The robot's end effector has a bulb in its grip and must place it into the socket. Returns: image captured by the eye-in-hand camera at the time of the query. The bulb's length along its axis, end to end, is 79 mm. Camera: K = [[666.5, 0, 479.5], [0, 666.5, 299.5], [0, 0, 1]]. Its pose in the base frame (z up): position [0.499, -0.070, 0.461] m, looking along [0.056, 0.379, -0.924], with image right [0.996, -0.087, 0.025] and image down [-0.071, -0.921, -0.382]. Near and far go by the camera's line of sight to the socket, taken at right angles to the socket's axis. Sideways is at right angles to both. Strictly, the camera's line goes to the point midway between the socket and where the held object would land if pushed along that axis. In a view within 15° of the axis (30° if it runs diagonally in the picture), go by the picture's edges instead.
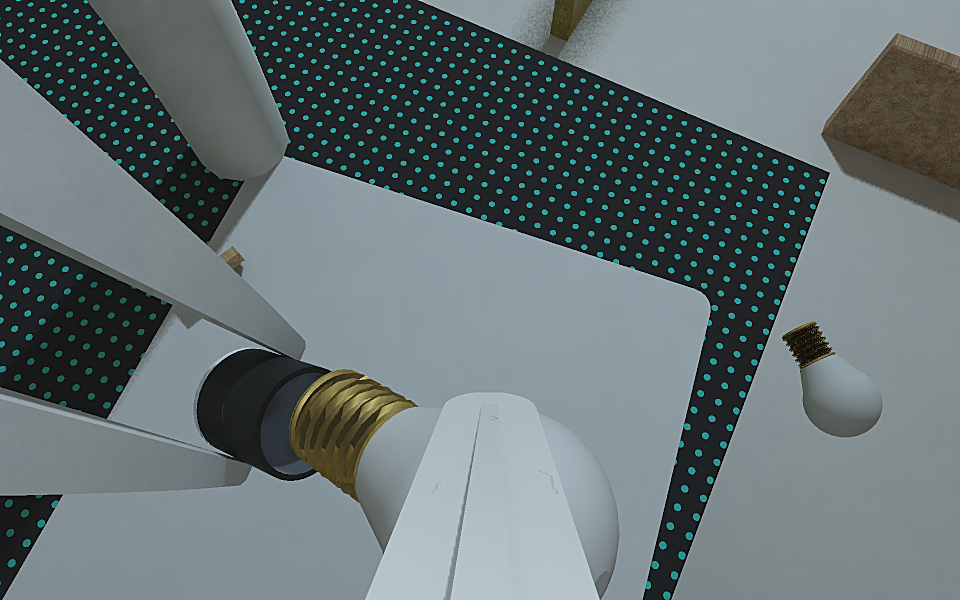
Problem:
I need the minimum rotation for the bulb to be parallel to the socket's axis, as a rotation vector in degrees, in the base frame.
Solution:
[-6, -2, 7]
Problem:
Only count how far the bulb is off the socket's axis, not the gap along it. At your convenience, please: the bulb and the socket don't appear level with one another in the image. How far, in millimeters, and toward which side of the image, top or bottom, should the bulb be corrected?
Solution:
Toward the bottom, 4.3 mm
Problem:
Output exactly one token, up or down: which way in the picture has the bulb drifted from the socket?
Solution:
up
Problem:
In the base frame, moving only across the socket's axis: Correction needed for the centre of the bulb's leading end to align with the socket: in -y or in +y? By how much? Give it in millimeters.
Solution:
-y, 4.1 mm
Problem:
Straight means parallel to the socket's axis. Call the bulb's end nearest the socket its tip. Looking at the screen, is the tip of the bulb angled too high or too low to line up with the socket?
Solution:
Too high
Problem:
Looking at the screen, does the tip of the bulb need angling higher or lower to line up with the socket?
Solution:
Lower
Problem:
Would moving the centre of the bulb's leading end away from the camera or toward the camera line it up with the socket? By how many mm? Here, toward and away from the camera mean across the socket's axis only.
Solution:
Away, 2.4 mm
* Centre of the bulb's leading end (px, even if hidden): [329, 414]
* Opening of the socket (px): [305, 423]
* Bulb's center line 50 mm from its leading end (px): [478, 510]
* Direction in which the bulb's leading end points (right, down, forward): [-0.75, -0.30, 0.59]
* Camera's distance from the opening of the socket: 18.3 cm
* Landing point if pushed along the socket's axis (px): [305, 405]
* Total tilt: 9.8 deg
